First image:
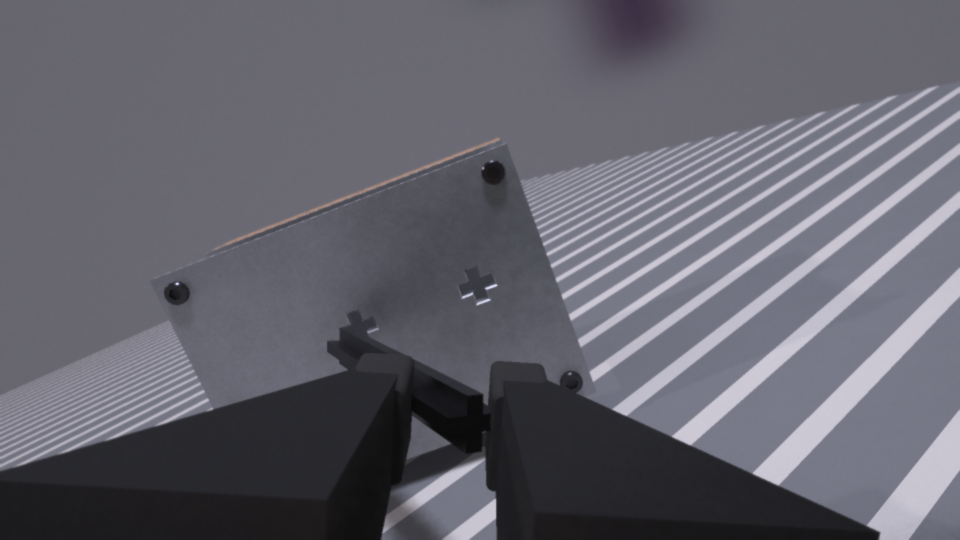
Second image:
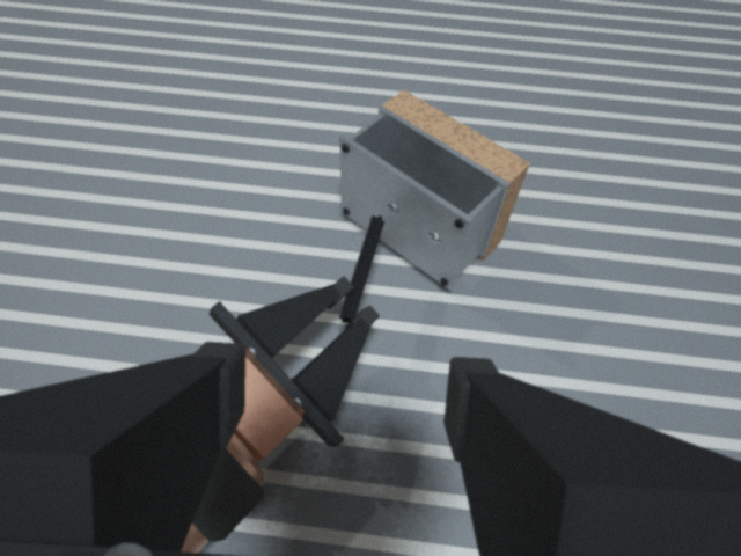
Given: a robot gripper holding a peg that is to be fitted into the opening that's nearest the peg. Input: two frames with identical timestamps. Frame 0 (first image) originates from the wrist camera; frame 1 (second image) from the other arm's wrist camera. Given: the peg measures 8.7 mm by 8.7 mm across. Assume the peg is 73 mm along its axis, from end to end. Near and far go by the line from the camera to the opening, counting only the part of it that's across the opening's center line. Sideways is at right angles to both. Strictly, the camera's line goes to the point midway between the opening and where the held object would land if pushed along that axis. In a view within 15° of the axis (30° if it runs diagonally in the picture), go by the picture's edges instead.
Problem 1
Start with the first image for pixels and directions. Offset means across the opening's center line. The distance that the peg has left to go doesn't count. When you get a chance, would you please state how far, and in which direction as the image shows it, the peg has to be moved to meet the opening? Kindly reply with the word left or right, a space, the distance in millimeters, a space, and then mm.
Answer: right 1.0 mm
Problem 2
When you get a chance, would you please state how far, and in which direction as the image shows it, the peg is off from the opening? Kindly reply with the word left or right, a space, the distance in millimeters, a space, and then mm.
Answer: left 1.0 mm
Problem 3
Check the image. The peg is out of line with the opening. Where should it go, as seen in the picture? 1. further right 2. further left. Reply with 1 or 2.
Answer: 1
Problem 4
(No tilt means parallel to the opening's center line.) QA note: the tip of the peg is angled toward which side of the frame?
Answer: Left
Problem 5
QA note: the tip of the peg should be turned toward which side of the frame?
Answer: Right
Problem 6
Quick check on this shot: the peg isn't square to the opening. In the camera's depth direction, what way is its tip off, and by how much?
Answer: Away from the camera, 21°
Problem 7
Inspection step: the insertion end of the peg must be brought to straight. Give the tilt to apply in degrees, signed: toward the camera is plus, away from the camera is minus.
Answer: 21°
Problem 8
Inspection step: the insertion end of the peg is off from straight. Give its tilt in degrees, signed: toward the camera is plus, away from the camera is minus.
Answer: -21°
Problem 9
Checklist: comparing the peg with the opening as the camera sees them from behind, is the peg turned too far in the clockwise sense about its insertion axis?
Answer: Yes
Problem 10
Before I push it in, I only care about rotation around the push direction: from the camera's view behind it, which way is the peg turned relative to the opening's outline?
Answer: Clockwise
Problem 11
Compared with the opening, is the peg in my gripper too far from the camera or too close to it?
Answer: It's too far from the camera.
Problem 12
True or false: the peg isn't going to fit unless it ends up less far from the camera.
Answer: True
